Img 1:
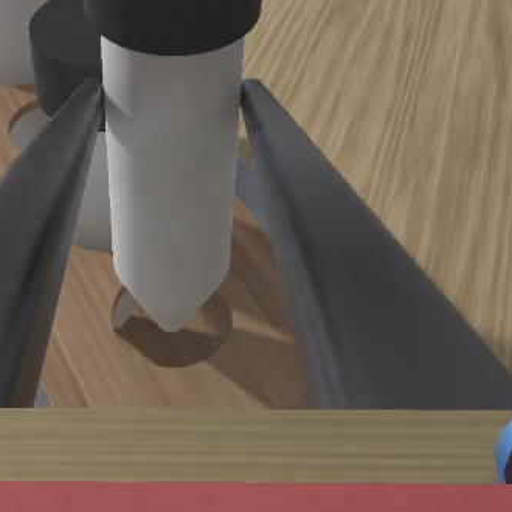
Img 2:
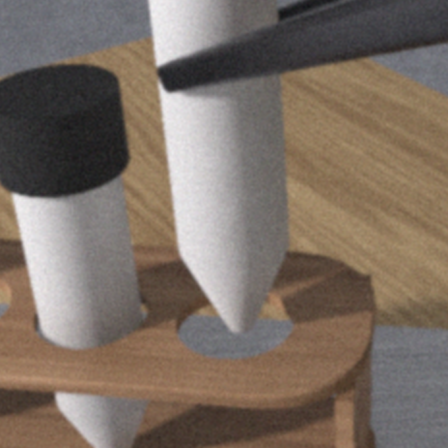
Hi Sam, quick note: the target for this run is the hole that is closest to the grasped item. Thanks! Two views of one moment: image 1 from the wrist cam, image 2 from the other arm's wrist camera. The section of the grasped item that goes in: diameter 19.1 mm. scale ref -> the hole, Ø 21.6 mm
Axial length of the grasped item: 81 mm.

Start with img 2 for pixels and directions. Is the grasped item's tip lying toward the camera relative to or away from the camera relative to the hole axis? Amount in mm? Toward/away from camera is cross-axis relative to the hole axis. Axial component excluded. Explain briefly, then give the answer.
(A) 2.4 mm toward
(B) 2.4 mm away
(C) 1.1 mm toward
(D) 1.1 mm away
Img 2: lower end at (241, 324), hole at (234, 321)
Img 1: lower end at (171, 320), hole at (172, 313)
Let g be the gap along the axis, d the offset away from img 2's camera, and s the offset to the right in img 2
s ≈ 1.1 mm
In img 2 it looks -0.6 mm out along the axis: 0.81 g + 0.59 d = -0.6
In img 1 it looks -0.1 mm across the axis (right is positive): 0.75 d + 0.67 s = -0.1
Solving: g = 0.1 mm, d = -1.1 mm
Answer: C

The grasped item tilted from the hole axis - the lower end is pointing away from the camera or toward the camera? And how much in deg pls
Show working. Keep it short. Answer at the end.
If it were straight, the grasped item would be seen about 54° from end-on
It's seen about 54° from end-on
Its top leans 54 - 54 = 0°
Answer: 0°

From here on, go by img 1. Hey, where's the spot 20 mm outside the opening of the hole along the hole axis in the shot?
(172, 237)

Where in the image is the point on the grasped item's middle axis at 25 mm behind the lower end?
(171, 223)

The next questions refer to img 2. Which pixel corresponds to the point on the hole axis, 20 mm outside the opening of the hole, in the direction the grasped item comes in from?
(226, 227)

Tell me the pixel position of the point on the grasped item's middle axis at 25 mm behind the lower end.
(230, 203)

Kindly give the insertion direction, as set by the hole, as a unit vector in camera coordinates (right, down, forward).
[0.09, 0.86, 0.51]

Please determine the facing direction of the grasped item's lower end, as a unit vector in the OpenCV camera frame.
[0.09, 0.86, 0.51]

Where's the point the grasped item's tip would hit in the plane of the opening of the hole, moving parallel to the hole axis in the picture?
(241, 325)

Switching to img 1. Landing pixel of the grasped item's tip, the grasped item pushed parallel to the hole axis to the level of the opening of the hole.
(171, 321)

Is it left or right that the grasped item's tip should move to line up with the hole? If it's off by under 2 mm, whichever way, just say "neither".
neither

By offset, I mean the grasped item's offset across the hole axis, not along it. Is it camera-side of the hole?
Yes.
